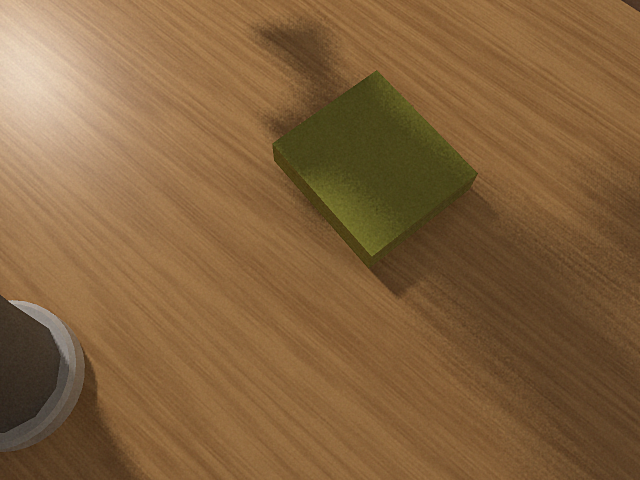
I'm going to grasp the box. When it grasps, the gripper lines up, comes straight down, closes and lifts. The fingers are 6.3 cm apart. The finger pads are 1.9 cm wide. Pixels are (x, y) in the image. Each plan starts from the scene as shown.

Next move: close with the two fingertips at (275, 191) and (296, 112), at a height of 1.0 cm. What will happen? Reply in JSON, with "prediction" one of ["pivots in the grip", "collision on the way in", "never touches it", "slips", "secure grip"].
{"prediction": "slips"}

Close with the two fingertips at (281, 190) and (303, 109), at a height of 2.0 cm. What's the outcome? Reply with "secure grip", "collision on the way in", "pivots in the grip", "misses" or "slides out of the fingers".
slides out of the fingers
